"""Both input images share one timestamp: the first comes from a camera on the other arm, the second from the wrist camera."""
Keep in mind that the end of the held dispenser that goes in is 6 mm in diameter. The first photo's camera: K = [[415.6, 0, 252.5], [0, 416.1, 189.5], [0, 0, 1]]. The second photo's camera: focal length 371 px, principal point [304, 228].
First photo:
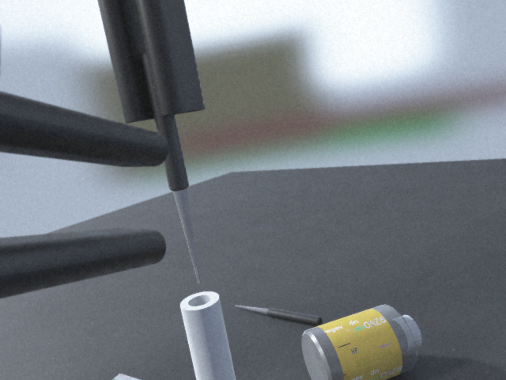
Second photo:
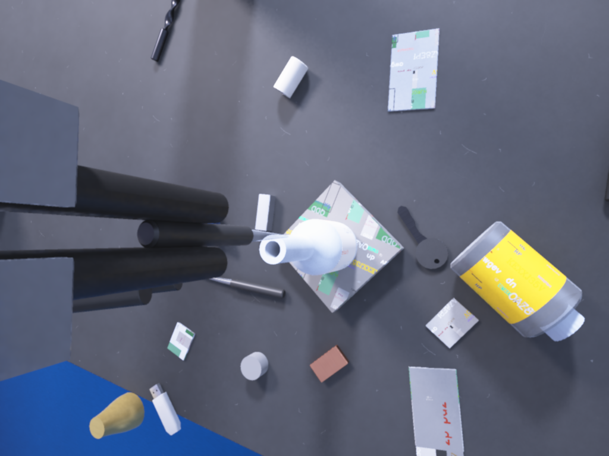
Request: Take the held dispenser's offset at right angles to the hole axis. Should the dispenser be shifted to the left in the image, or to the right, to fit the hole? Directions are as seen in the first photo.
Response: It should be shifted to the left.
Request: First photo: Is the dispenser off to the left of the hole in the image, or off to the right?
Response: It's off to the right.
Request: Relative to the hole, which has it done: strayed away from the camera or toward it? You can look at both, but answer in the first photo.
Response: away
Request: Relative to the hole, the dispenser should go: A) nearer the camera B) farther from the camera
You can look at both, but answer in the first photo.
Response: A
